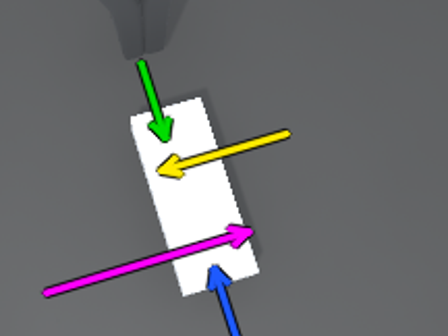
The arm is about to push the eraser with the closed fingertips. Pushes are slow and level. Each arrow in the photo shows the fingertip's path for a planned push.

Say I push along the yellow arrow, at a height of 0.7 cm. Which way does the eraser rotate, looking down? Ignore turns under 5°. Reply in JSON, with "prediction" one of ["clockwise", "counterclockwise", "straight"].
{"prediction": "counterclockwise"}
